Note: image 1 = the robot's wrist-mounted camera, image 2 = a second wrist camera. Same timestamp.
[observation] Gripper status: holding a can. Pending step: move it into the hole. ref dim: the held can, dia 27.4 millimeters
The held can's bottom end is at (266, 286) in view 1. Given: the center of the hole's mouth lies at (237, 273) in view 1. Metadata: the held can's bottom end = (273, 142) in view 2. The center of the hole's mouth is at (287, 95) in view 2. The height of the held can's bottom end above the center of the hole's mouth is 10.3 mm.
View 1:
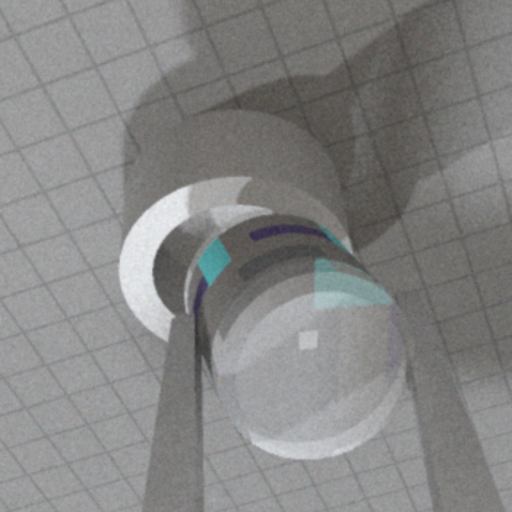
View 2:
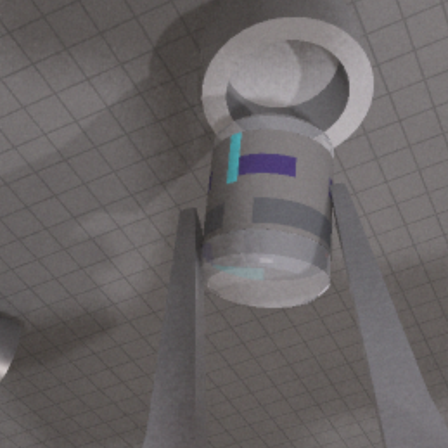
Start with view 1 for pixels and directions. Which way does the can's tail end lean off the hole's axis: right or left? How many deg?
right, 10°

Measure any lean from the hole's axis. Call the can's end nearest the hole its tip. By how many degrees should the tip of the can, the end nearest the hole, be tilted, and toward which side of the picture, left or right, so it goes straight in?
10° to the right

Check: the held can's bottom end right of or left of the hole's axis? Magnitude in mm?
right, 5 mm

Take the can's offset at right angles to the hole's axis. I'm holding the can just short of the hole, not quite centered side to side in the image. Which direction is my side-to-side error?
Rightward.

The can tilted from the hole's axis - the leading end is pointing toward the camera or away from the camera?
away

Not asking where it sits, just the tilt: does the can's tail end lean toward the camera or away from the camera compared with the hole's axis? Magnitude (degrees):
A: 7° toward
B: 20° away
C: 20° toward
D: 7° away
C

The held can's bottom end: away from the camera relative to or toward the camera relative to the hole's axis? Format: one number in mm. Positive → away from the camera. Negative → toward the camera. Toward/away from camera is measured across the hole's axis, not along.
-5

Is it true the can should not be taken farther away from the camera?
No
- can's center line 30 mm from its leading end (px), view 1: (311, 357)
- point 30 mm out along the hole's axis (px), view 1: (243, 399)
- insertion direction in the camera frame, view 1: [-0.05, -0.65, 0.76]
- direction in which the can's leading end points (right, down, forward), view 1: [-0.20, -0.33, 0.92]
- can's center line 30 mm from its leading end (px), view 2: (265, 262)
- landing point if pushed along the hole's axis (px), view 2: (270, 116)
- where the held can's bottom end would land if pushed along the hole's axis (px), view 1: (263, 247)

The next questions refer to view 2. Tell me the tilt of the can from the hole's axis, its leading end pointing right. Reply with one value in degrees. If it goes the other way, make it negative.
11
